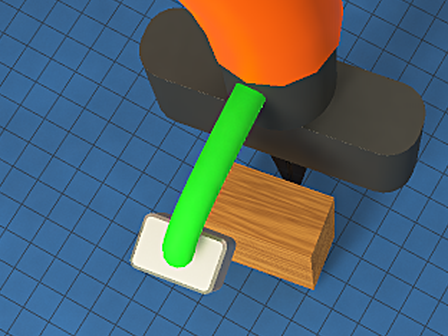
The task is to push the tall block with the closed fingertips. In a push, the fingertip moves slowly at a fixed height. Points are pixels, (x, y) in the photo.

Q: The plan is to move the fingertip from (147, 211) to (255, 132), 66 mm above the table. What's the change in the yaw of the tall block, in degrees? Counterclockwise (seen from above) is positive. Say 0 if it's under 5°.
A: -25

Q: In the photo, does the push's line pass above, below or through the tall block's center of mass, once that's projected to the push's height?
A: Above it

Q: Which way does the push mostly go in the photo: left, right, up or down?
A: right
